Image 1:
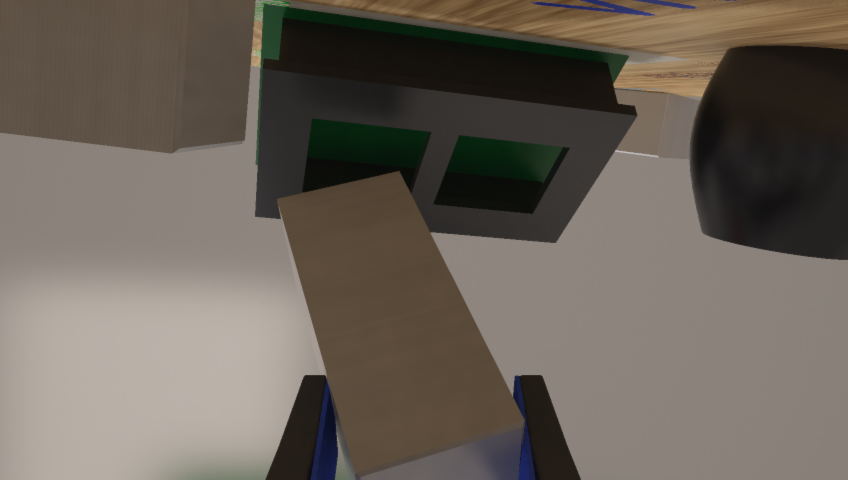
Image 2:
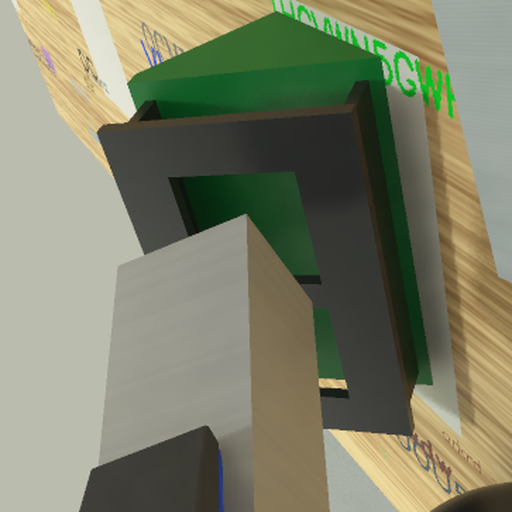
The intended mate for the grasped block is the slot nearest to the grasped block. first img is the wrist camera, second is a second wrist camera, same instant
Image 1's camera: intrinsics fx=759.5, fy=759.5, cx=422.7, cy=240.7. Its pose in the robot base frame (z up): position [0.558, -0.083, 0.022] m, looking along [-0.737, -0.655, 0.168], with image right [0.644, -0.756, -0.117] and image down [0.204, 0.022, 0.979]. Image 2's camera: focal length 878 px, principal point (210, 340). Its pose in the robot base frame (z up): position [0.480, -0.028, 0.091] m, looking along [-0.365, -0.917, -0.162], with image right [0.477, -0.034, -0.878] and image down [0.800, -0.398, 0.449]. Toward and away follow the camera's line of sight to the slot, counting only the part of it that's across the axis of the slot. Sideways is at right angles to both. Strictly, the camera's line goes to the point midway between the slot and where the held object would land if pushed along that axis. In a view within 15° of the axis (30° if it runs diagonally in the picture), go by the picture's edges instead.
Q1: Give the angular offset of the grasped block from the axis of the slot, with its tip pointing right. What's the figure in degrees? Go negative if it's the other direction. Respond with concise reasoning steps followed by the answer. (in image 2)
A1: Tip at (217, 281)
30 mm back along its center line: (216, 398)
If it were straight, that would be at (161, 379)
The difference has a component of 57.3 px right
At about 5.24 px/mm, that's 57.3 / 5.24 = 10.9 mm
Its rear end leans asin(10.9 / 30) = 21° that way, so its tip points left
Answer: -21
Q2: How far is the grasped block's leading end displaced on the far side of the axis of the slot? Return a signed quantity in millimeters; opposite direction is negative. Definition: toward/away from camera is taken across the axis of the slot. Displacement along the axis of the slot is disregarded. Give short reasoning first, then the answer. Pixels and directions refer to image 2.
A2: Image 2: tip at (217, 281), slot at (245, 231)
Image 1: tip at (345, 230), slot at (363, 163)
Let g be the gap along the axis, d the offset away from image 2's camera, and s the offset to the right in image 2
s ≈ -0.1 mm
In image 2 it looks 12.2 mm out along the axis: 0.66 g + 0.75 d = 12.2
In image 1 it looks -4.6 mm across the axis (right is positive): 0.69 d + 0.72 s = -4.6
Solving: g = 25.9 mm, d = -6.6 mm
Answer: -6.6
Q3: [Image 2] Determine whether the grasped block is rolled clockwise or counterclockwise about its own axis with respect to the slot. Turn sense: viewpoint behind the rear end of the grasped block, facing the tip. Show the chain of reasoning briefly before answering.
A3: Across its tip, its midline runs from (159, 303) to (277, 258)
Matched to the slot, that would run from (153, 295) to (283, 268)
So it's rolled about 12° counterclockwise
Answer: Counterclockwise
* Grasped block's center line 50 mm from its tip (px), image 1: (401, 380)
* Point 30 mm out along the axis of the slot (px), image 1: (363, 254)
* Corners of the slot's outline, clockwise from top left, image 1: (312, 118), (431, 131), (408, 202), (302, 192)
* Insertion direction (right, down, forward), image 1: [-0.04, -0.83, 0.55]
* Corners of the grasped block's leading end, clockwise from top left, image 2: (122, 264), (244, 214), (307, 298), (193, 338)
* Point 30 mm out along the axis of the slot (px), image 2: (200, 313)
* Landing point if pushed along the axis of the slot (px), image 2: (255, 212)
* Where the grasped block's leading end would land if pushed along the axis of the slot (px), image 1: (347, 152)
